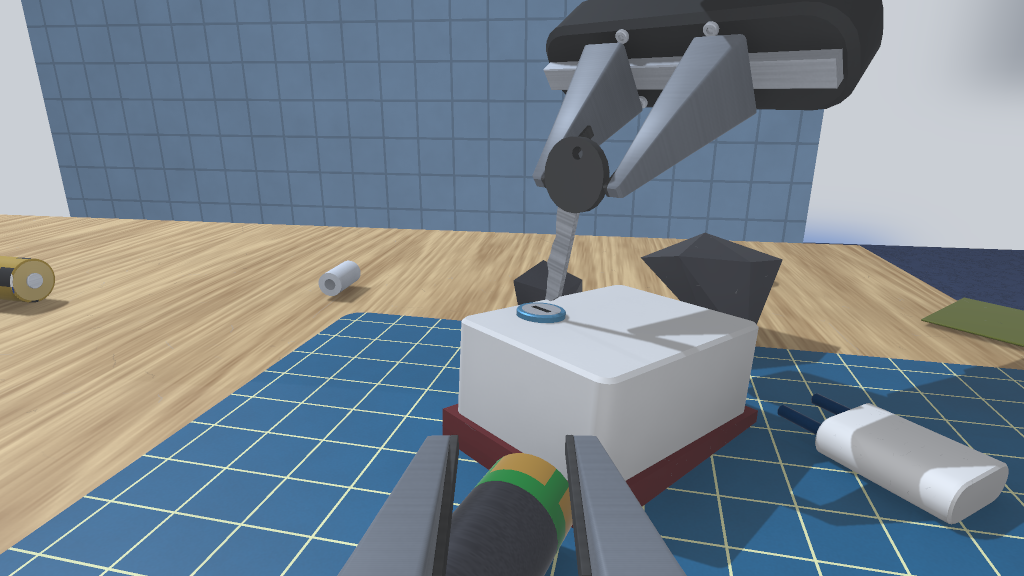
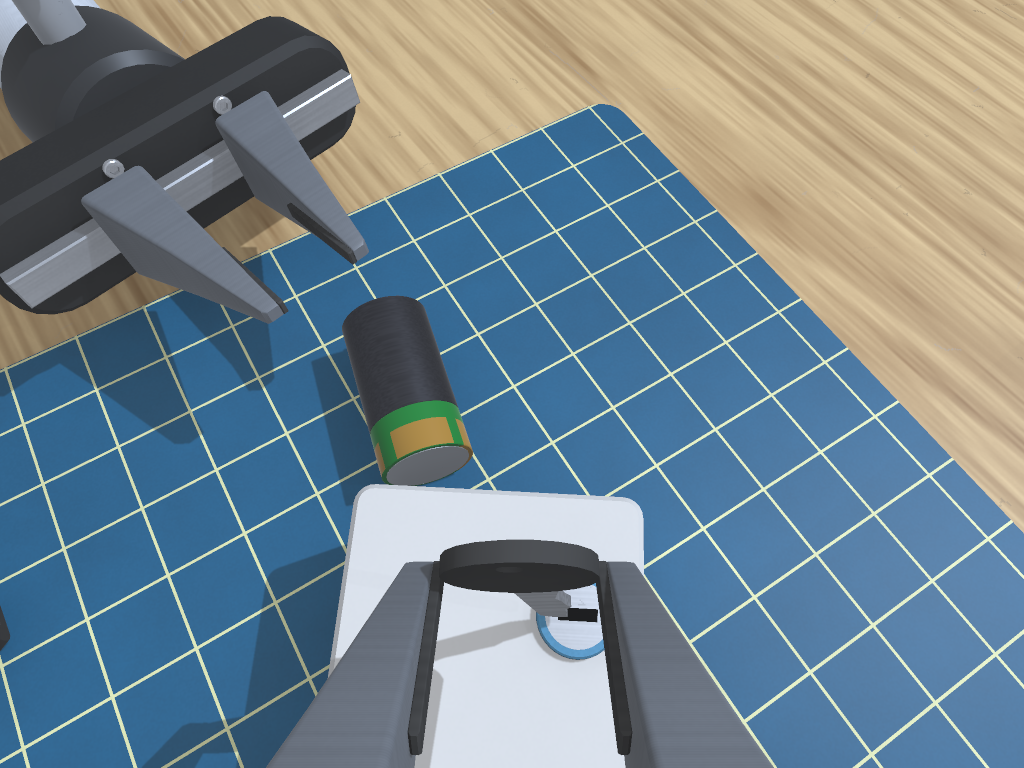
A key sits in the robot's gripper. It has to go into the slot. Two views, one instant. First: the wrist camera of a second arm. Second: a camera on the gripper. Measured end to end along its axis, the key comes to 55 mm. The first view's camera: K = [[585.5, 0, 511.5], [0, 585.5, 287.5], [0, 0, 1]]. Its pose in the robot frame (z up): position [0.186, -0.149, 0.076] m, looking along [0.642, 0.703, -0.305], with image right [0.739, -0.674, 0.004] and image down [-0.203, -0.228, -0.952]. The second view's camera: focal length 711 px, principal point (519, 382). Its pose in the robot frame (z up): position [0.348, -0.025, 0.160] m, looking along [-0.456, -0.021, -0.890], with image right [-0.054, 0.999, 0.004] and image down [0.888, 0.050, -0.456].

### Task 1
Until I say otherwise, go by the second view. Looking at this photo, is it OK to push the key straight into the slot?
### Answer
No. Tilt the key's tail end 11.2° right and 2.9° down in the image, pivoting on its tip. Turn it 3.1° clockwise, as seen from its tail end. Shift the key 3.6 mm right. Then push it straight in.
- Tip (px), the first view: (549, 299)
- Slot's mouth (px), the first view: (541, 309)
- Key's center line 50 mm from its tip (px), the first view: (580, 154)
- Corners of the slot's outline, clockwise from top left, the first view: (530, 306), (535, 305), (552, 311), (547, 312)
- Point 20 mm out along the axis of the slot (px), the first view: (545, 252)
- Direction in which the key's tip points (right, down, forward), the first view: [-0.16, 0.89, 0.42]
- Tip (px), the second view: (561, 611)
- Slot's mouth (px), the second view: (577, 614)
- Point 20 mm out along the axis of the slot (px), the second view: (586, 604)
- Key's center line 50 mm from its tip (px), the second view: (510, 559)
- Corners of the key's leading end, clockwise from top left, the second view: (555, 606), (567, 606), (567, 616), (556, 617)
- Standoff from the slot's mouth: 4.5 mm
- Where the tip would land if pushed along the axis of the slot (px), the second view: (560, 613)
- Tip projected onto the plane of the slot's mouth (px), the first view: (548, 311)
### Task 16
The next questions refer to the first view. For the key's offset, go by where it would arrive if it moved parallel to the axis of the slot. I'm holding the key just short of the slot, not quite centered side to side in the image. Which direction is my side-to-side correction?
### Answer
Leftward.
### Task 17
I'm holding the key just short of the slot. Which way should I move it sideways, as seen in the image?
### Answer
Left.
